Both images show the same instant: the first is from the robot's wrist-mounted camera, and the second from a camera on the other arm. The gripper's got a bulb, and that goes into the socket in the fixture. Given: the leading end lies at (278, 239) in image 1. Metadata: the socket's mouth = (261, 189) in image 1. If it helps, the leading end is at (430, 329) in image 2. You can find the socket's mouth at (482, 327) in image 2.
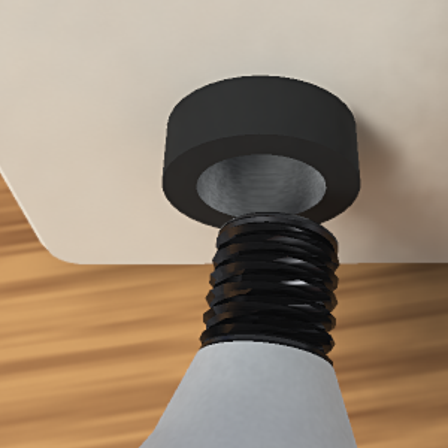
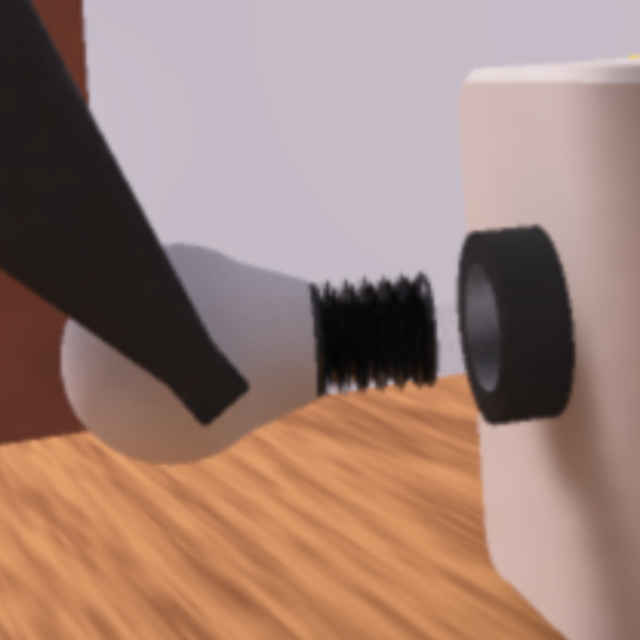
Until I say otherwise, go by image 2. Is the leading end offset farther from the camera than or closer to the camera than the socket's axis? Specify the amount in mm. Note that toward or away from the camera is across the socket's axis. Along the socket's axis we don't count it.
2.5 mm closer

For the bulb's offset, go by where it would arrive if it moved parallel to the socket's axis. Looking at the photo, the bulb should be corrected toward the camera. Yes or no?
No

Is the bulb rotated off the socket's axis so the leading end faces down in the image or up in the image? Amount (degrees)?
1.3° down

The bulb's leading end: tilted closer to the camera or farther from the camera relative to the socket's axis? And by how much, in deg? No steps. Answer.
6.0° closer

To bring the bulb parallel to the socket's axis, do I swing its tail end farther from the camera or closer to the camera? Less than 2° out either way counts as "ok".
closer

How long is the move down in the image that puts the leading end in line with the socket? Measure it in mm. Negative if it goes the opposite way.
0.6

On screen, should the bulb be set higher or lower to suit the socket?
lower
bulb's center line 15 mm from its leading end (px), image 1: (266, 349)
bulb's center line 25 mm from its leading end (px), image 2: (254, 345)
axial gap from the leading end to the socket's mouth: 8.4 mm
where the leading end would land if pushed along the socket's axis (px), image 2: (486, 322)
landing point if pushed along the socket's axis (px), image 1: (277, 185)

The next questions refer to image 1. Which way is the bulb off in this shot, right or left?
It's off to the right.

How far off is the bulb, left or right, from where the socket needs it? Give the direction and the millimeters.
2.4 mm right

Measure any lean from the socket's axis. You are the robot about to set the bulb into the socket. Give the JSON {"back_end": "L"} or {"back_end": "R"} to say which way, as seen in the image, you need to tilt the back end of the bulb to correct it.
{"back_end": "R"}
